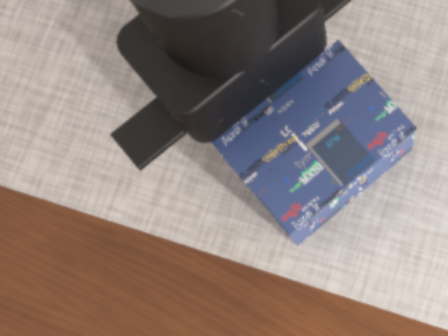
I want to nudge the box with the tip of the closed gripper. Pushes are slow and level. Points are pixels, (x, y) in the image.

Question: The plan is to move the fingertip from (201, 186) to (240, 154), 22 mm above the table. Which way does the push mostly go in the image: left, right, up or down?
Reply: right

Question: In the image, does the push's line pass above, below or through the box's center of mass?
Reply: Above it

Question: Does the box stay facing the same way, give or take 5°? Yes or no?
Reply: No
